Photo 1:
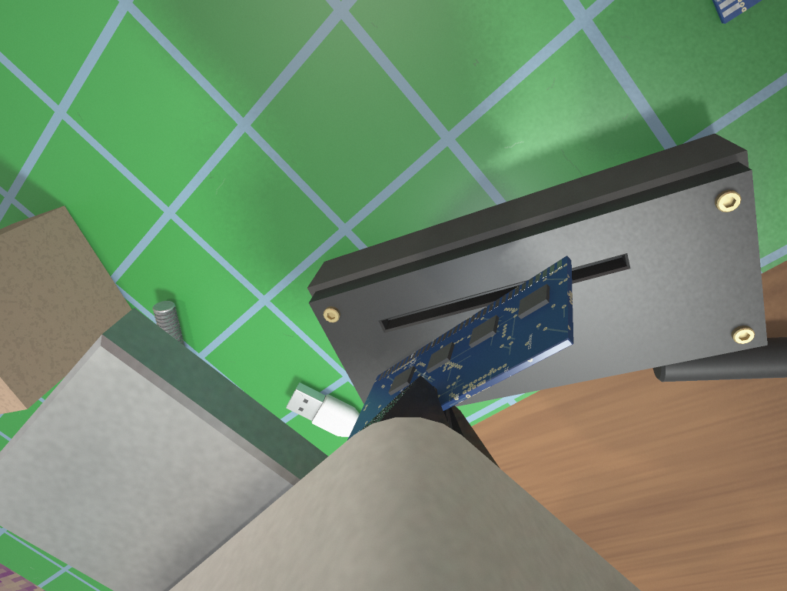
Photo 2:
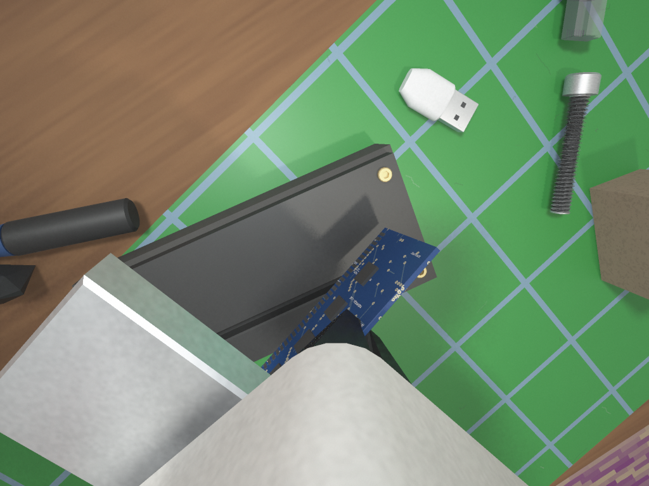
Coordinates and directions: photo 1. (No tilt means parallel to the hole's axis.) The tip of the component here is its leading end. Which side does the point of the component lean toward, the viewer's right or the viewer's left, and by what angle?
The viewer's right, 7°
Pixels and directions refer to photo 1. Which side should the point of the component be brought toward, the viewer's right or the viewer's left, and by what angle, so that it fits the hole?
The viewer's left, 7°
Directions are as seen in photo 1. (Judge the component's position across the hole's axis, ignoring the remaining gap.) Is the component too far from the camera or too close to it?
Too far from the camera, by 3.7 mm.
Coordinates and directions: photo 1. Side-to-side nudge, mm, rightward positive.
8.8 mm
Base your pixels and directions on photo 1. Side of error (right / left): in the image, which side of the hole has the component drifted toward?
Left
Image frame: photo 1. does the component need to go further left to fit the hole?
no
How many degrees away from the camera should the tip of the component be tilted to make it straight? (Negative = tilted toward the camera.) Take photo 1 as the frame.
2°
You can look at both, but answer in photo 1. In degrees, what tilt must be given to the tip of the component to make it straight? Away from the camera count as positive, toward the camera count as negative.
+2°
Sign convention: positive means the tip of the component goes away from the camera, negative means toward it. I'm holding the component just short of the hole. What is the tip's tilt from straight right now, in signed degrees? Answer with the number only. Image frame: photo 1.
-2
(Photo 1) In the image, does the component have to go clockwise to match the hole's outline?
Yes.
